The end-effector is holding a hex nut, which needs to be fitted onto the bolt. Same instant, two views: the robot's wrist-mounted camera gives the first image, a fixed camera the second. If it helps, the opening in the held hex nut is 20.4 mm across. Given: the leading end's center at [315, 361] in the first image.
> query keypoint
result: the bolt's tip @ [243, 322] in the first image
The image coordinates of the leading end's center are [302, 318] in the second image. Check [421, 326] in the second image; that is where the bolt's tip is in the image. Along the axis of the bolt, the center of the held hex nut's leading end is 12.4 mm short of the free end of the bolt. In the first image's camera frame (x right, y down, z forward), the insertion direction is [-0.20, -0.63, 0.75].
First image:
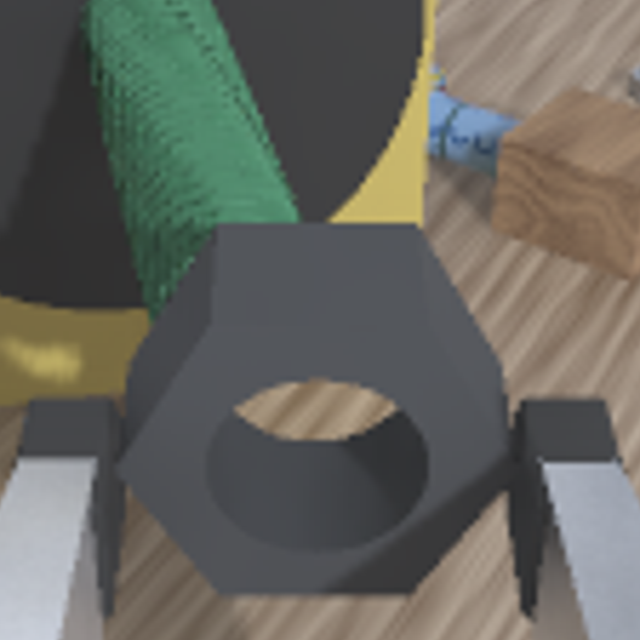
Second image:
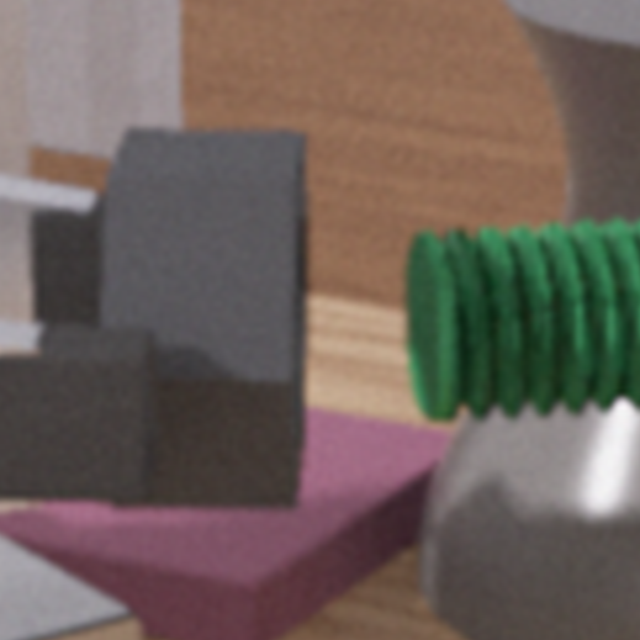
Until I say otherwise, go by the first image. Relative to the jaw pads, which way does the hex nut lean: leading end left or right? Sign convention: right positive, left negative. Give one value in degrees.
0

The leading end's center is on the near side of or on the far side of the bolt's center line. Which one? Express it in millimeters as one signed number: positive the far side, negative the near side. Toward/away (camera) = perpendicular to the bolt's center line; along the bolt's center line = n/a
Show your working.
The first image: leading end at [315, 361], bolt at [243, 322]
The second image: leading end at [302, 318], bolt at [421, 326]
Let g be the gap along the axis, d the offset away from the first image's camera, and s the offset to the right in the first image
s ≈ 5.6 mm
In the first image it looks 5.8 mm out along the axis: 0.58 g + 0.81 d - 0.02 s = 5.8
In the second image it looks 11.1 mm out along the axis: 0.98 g + 0.01 d - 0.19 s = 11.1
Solving: g = 12.4 mm, d = -1.6 mm
Answer: -1.6

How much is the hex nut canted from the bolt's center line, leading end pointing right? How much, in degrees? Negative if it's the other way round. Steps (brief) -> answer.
Leading end at [315, 361]
10 mm back along its center line: [316, 423]
If it were straight, that would be at [337, 421]
The difference has a component of 20.8 px left
At about 10.59 px/mm, that's 20.8 / 10.59 = 2.0 mm
Its tail end leans asin(2.0 / 10) = 12° that way, so its leading end points right
Answer: 12

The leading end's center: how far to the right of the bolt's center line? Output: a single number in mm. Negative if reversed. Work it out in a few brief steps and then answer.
Leading end at [315, 361], bolt at [243, 322]
Gap along the axis ≈ 12.4 mm
Pushed straight on, it lands at [289, 293]
Its miss has a component of 52.8 px right
Scale that way ≈ 9.45 px/mm
Offset = 52.8 / 9.45 = 5.6 mm
Answer: 5.6
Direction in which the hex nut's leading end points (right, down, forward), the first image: [0.01, -0.64, 0.77]
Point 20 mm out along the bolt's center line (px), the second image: [214, 336]
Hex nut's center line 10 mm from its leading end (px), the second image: [195, 317]
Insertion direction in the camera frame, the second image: [0.94, -0.05, 0.33]
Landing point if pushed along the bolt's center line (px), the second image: [432, 312]
